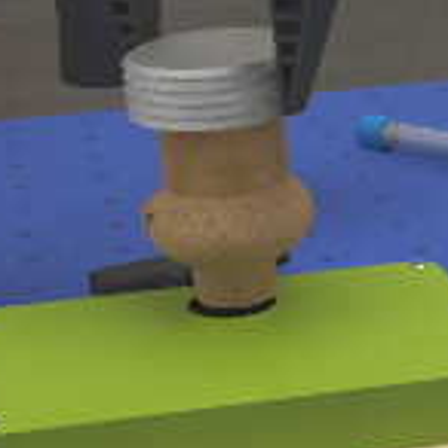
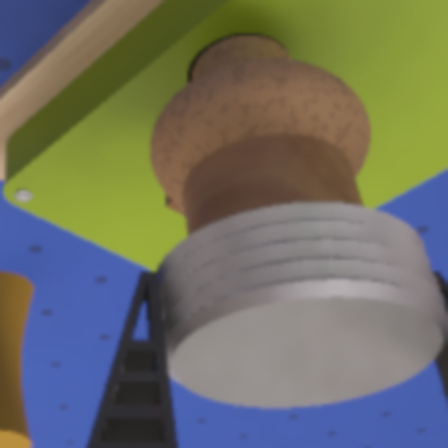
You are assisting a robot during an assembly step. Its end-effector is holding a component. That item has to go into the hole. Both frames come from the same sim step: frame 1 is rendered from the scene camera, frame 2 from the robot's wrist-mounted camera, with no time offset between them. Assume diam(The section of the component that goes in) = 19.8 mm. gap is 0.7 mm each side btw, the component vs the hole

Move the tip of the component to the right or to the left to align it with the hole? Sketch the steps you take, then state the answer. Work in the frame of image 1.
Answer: Leading end at [237, 293], hole at [231, 302]
Gap along the axis ≈ 1.6 mm
Pushed straight in, it lands at [237, 300]
Its miss has a component of 5.8 px to the right
Scale that way ≈ 4.21 px/mm
Offset = 5.8 / 4.21 = 1.4 mm
So: Left
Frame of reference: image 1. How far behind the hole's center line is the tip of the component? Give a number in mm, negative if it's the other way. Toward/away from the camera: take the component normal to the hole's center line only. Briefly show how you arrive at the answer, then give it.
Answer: Image 1: leading end at [237, 293], hole at [231, 302]
Image 2: leading end at [240, 69], hole at [238, 71]
Let g be the gap along the axis, d the offset away from image 1's camera, and s the offset to the right in image 1
s ≈ 1.4 mm
In image 1 it looks 2.1 mm out along the axis: 0.94 g + 0.33 d = 2.1
In image 2 it looks -0.3 mm out along the axis: 0.71 g - 0.65 d - 0.28 s = -0.3
Solving: g = 1.7 mm, d = 1.7 mm
So: 1.7
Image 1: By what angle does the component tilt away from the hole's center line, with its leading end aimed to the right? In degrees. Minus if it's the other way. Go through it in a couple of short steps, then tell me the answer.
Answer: Leading end at [237, 293]
50 mm back along its center line: [218, 92]
If it were straight, that would be at [225, 90]
The difference has a component of 7.8 px to the left
At about 4.29 px/mm, that's 7.8 / 4.29 = 1.8 mm
Its back end leans asin(1.8 / 50) = 2° that way, so its leading end points to the right
So: 2
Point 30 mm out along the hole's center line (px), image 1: [224, 181]
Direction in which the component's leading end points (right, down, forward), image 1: [0.08, 0.97, 0.21]
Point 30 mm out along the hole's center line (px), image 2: [265, 186]
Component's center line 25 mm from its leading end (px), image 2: [262, 168]
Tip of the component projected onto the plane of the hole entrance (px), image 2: [239, 64]
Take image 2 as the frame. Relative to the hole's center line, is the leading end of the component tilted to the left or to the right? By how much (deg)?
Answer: 1° right
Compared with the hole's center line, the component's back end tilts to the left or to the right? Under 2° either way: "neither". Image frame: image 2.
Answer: neither
